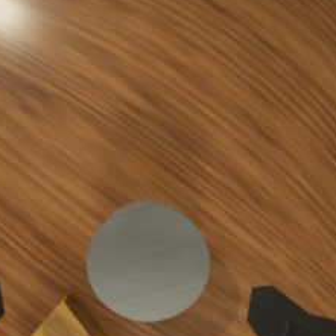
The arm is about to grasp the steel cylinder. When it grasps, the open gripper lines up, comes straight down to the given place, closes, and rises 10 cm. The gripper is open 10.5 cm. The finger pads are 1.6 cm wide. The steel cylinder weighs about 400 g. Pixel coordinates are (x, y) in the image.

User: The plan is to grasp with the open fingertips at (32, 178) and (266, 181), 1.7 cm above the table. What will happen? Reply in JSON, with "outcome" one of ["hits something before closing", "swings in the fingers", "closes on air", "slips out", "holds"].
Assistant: {"outcome": "closes on air"}
